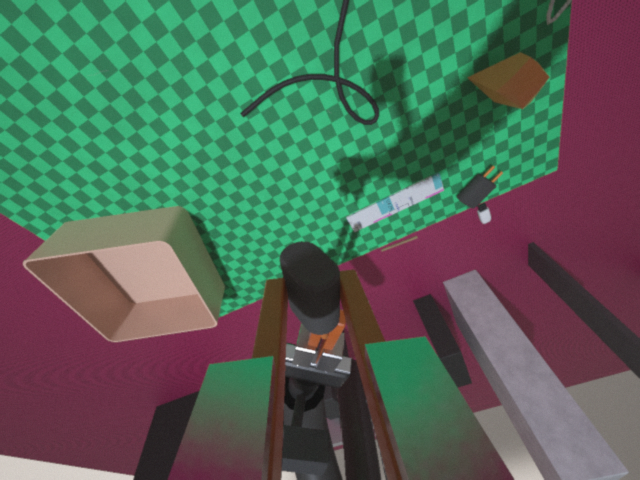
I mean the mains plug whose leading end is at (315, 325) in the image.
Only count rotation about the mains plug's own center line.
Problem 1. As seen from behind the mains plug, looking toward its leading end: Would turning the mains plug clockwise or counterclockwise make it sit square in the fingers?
Clockwise
